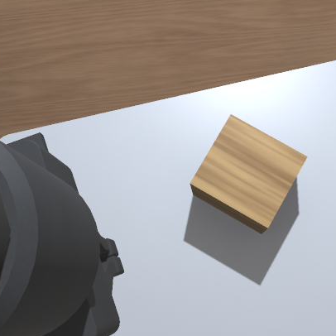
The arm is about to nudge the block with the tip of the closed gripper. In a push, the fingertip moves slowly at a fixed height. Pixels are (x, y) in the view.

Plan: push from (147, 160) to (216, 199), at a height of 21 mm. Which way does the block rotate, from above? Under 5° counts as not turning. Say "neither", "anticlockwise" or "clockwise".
anticlockwise
